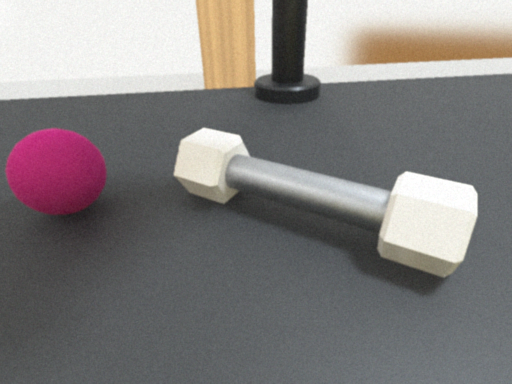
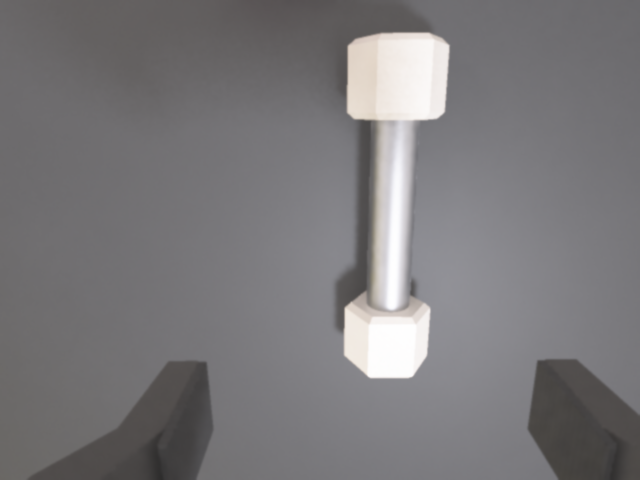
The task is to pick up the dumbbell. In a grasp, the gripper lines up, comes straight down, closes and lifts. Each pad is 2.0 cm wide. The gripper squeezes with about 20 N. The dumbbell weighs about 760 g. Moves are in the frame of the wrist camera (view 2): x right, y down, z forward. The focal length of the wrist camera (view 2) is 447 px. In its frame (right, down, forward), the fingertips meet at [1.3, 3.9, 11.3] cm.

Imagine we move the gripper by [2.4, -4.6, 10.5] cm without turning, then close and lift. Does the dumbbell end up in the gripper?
No

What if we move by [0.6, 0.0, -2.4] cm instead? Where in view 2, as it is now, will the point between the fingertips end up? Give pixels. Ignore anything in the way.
[413, 437]

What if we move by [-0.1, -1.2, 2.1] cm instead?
[358, 330]

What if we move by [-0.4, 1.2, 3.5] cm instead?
[345, 395]

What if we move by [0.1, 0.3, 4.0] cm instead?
[358, 363]
